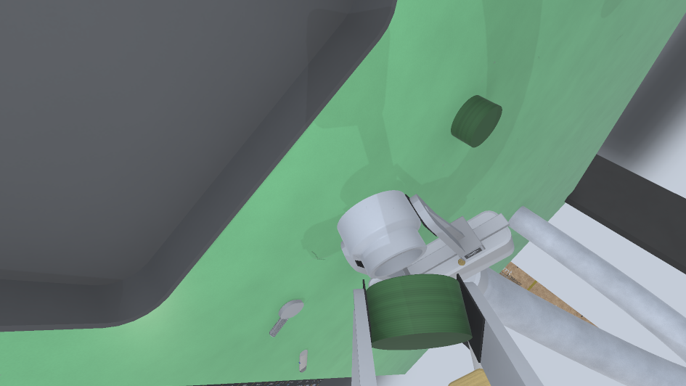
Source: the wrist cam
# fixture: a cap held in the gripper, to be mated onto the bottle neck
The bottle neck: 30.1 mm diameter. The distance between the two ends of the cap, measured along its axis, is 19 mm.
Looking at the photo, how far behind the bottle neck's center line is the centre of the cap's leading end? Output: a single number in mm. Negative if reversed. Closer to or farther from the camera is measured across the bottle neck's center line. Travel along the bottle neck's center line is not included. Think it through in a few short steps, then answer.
Leading end at (411, 289), bottle neck at (398, 263)
Gap along the axis ≈ 15.9 mm
Pushed straight on, it lands at (392, 253)
Its miss has a component of 11.2 px toward the viewer
Scale that way ≈ 0.59 px/mm
Offset = 11.2 / 0.59 = 19.0 mm
=> -19.0
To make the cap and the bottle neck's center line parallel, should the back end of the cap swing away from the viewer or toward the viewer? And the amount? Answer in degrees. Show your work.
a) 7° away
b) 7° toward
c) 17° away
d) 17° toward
If it were straight, the cap would be seen about 81° from end-on
It's seen about 74° from end-on
Its back end leans 81 - 74 = 7° toward the viewer, so its leading end points away from the viewer
=> a
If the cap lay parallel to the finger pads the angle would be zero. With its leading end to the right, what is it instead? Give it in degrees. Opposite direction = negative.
0
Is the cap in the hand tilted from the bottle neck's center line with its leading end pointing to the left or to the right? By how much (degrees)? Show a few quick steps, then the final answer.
Leading end at (411, 289)
10 mm back along its center line: (415, 315)
If it were straight, that would be at (424, 313)
The difference has a component of 8.7 px to the left
At about 2.66 px/mm, that's 8.7 / 2.66 = 3.3 mm
Its back end leans asin(3.3 / 10) = 19° that way, so its leading end points to the right
=> right, 19°
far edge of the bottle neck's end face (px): (401, 269)
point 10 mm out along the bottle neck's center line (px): (409, 282)
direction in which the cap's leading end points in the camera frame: [-0.04, -0.84, 0.54]
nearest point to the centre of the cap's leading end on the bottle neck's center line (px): (416, 295)
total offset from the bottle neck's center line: 19.2 mm
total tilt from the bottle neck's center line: 20°
